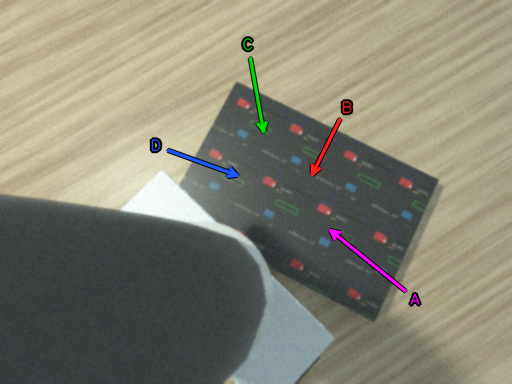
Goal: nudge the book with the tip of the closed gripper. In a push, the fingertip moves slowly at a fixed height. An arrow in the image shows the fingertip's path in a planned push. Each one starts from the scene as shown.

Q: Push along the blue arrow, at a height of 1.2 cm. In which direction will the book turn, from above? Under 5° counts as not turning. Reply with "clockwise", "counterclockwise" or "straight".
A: straight

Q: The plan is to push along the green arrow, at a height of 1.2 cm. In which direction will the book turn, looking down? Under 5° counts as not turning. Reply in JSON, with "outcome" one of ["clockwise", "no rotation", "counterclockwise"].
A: {"outcome": "counterclockwise"}
